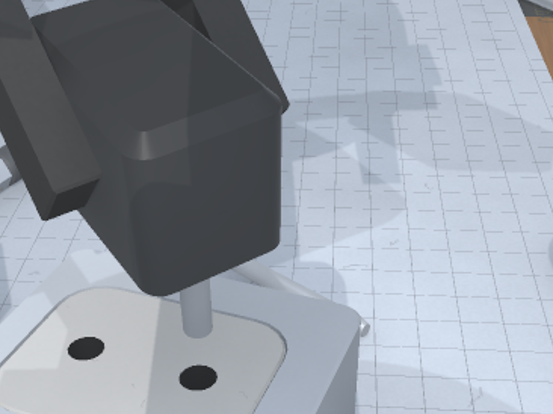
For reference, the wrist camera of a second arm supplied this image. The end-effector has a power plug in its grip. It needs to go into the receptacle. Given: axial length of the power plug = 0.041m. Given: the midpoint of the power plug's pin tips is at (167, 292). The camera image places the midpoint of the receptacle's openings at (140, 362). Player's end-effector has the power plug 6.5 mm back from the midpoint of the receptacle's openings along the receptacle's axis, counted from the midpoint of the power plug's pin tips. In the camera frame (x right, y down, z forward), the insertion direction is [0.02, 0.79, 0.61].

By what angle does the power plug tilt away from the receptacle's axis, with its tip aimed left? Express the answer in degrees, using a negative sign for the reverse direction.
-0.8
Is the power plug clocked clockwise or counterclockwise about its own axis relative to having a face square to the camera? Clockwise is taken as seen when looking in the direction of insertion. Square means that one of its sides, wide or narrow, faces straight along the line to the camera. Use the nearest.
counterclockwise
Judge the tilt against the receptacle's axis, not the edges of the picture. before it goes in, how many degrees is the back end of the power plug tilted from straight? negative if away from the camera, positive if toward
+7.7°
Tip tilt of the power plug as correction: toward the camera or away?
As correction, the tip should be tilted 7.7° toward the camera.
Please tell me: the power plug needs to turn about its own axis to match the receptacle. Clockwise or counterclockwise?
counterclockwise
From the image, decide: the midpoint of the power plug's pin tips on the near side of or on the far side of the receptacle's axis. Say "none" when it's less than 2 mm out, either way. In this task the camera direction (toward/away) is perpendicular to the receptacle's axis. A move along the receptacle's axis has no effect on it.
far side
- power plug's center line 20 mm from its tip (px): (155, 188)
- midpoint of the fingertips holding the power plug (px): (167, 164)
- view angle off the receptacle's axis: 49.8 degrees
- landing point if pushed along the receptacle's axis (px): (170, 325)
